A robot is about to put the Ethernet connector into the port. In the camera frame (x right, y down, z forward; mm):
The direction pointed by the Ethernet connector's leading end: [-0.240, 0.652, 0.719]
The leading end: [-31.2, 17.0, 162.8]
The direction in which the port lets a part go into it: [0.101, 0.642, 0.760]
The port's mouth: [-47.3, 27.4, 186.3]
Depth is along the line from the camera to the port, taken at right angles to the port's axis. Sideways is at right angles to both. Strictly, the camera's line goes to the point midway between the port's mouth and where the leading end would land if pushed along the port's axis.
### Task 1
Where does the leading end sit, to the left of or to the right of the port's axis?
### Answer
right

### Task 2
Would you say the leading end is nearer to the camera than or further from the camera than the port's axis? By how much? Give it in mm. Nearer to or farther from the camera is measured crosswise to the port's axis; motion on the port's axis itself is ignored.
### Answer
15.4 mm nearer

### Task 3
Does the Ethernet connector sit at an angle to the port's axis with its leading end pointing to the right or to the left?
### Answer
left
